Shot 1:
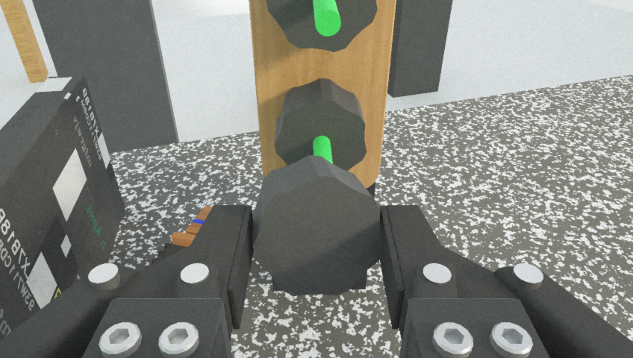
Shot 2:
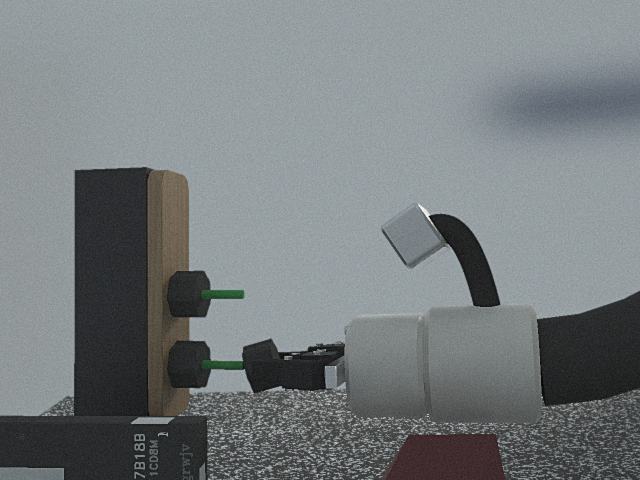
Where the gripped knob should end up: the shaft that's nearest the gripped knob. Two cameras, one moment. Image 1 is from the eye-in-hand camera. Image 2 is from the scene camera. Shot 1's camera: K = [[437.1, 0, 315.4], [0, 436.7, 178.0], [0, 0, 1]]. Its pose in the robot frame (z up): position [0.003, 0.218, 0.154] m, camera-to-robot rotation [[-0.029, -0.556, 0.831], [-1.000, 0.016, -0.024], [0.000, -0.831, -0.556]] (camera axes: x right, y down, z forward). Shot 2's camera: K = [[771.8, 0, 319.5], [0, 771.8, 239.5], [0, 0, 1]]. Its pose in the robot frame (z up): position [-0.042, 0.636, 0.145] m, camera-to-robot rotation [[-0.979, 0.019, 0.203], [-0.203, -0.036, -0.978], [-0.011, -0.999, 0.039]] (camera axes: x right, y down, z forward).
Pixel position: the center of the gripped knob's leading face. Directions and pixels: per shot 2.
(249, 370)
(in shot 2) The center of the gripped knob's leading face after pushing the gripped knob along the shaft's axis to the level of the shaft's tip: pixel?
(241, 370)
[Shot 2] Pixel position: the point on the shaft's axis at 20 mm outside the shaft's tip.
(277, 366)
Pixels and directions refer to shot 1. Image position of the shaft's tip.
(325, 191)
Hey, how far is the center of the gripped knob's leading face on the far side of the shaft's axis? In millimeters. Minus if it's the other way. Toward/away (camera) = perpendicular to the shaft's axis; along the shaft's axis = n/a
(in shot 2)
-3.7
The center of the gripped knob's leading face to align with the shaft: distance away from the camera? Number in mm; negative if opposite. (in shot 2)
3.7
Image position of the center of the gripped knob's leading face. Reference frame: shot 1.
(309, 210)
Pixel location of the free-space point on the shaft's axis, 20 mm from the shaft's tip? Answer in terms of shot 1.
(330, 246)
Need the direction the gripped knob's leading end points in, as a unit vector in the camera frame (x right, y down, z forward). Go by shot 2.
[-0.96, 0.29, 0.06]
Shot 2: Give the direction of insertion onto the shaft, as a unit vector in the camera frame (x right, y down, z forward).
[-0.98, 0.02, 0.20]
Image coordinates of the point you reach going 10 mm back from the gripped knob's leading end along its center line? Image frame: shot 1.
(316, 227)
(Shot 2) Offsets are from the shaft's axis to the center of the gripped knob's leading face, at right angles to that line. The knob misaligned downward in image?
Yes
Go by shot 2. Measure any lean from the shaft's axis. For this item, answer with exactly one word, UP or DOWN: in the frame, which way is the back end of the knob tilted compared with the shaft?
UP
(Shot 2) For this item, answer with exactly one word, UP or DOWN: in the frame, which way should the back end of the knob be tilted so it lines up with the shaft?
DOWN
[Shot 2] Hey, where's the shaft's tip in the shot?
(243, 365)
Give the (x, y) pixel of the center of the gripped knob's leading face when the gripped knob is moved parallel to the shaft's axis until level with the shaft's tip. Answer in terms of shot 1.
(309, 198)
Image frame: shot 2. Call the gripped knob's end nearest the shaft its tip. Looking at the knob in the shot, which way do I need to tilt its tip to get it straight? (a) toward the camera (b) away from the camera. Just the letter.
b
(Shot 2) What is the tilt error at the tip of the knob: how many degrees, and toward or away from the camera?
5° toward the camera
